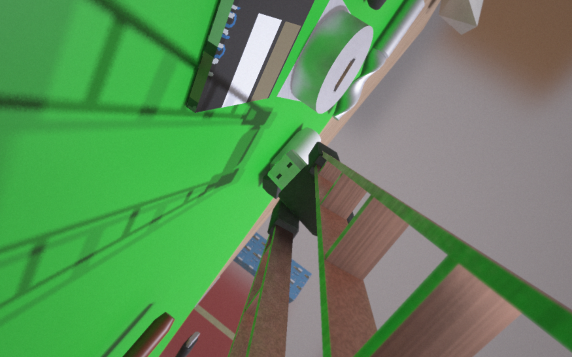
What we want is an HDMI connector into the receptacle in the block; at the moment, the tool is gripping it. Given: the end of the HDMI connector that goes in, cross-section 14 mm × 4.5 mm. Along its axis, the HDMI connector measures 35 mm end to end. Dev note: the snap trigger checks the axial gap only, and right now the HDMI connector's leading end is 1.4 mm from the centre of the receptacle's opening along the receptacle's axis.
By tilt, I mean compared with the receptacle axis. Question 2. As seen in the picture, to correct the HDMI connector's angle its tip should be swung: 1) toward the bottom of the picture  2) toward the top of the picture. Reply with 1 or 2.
1
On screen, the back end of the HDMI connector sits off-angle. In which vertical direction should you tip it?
Up
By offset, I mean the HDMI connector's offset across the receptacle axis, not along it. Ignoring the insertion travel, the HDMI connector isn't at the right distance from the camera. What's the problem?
It's too close to the camera.
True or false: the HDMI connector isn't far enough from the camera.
True
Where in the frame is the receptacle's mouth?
(343, 74)
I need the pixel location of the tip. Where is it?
(279, 162)
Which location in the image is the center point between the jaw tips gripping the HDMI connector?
(303, 183)
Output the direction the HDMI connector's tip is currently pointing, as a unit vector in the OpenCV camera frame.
[-0.67, -0.73, 0.12]
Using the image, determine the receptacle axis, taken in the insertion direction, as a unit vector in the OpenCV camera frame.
[-0.79, -0.59, 0.18]
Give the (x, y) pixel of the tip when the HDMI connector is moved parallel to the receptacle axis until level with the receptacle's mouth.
(276, 160)
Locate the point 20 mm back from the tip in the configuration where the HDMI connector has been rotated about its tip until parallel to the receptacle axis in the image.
(320, 193)
